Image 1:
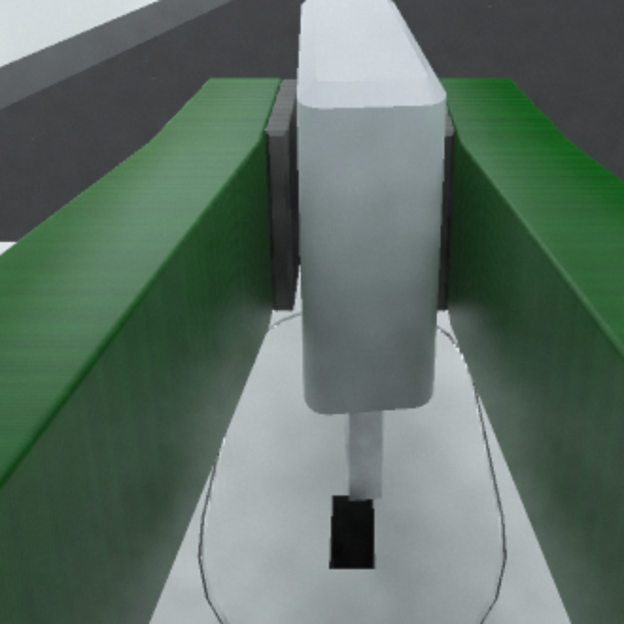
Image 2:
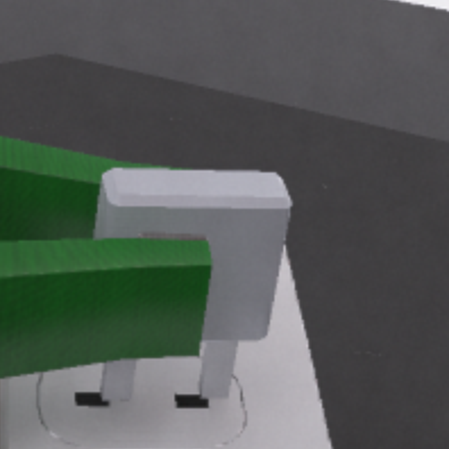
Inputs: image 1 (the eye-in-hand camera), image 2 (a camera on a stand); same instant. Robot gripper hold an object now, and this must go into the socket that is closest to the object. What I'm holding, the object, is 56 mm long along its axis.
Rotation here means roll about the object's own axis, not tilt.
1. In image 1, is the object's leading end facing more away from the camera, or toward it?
Away
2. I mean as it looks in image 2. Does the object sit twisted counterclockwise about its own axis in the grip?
Yes
